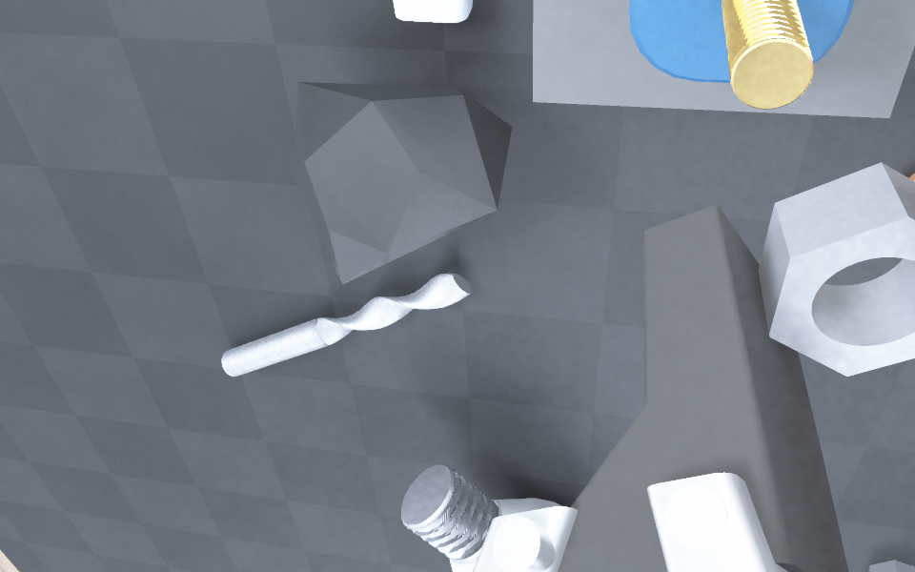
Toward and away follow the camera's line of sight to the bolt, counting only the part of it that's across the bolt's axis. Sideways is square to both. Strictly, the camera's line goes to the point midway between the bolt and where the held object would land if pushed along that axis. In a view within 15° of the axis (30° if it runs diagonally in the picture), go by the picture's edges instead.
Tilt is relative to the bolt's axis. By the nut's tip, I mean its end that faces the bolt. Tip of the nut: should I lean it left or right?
Right.
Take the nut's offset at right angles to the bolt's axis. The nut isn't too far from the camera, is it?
Yes, it is.
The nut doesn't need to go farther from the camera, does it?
No, it doesn't.
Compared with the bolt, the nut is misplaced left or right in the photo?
Right
